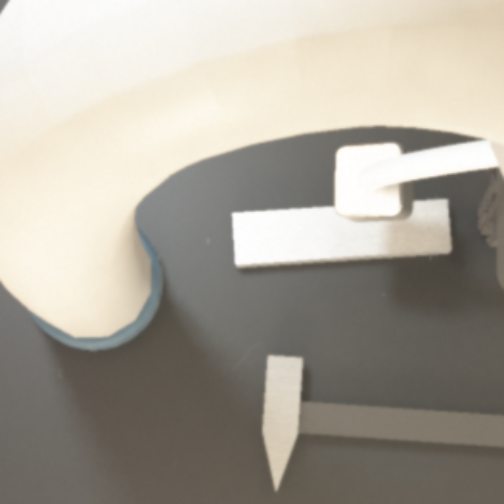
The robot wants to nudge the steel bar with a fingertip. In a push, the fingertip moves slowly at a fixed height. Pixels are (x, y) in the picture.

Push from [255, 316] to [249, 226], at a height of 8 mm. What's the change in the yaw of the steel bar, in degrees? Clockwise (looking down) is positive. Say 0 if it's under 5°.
23

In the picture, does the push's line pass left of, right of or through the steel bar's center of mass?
Left of it

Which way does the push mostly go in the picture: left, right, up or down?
up
